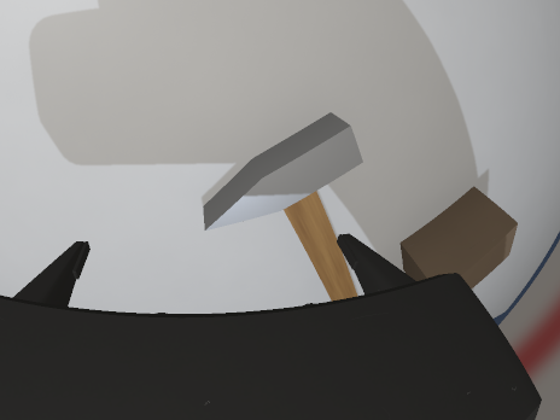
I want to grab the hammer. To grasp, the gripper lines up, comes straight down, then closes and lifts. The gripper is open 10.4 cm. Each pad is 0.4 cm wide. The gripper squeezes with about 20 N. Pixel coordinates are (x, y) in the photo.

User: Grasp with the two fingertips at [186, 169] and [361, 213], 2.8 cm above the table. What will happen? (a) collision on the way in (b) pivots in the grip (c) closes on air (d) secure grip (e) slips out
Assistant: c
